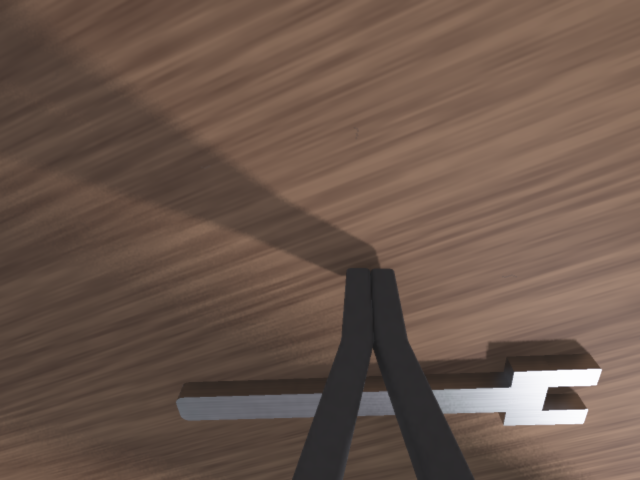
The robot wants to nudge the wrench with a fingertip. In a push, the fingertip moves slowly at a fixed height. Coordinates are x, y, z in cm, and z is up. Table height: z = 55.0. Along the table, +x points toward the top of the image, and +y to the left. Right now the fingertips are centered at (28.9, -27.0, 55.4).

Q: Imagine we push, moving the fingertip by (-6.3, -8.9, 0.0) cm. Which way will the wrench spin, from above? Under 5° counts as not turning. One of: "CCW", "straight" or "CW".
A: CW

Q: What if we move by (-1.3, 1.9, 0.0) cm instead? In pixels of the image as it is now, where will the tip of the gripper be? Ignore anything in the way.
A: (316, 305)
